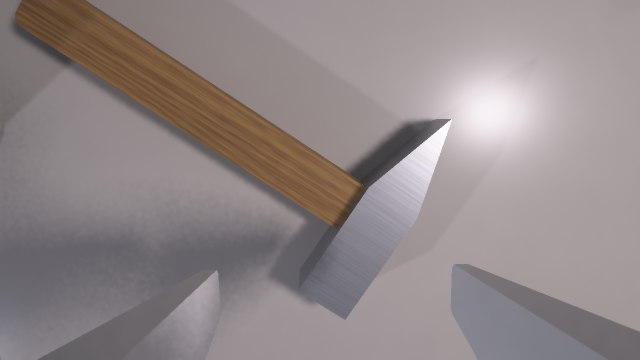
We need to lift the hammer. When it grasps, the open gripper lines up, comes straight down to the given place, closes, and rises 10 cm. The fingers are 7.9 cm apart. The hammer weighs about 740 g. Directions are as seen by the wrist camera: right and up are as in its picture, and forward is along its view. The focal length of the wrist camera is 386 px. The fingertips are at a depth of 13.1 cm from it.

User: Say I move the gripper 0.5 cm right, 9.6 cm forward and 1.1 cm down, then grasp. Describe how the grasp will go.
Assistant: It swings in the fingers, since they grip too far from its center of mass.

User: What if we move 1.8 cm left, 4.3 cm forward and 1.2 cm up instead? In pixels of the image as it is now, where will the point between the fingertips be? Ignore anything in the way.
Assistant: (291, 236)
